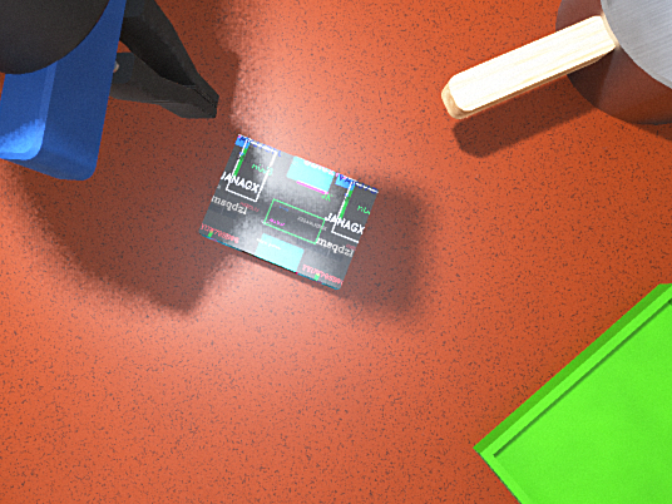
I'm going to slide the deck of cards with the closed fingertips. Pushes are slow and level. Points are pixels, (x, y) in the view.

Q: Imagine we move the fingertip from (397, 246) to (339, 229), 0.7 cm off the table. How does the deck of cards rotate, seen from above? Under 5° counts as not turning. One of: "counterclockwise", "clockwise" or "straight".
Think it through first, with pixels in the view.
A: In the view, it goes mostly left.
The center of mass is at (288, 213).
The push's line passes through the center of mass.
Pushing left, through the center of mass, slides it with almost no turn.
Answer: straight
